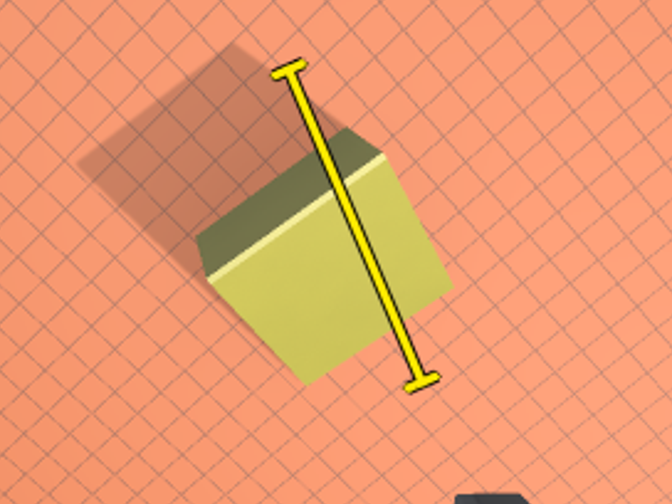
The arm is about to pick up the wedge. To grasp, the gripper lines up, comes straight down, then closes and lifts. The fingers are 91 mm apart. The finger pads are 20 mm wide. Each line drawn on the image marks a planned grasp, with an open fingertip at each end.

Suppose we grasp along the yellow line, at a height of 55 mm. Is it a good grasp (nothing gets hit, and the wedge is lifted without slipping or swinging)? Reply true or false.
false
